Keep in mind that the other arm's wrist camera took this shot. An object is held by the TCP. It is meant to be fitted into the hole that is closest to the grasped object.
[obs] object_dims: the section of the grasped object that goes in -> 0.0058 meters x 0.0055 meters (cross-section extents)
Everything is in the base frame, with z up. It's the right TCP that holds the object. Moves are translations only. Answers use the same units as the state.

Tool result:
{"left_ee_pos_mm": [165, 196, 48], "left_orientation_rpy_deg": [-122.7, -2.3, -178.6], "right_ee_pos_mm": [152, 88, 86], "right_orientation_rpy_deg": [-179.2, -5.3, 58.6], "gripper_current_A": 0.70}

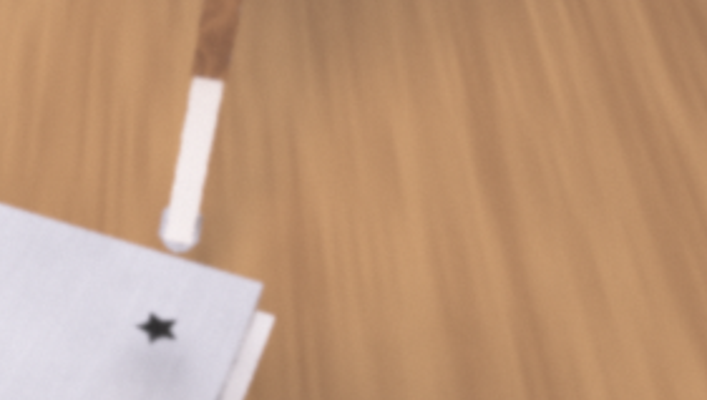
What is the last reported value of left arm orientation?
[-122.7, -2.3, -178.6]
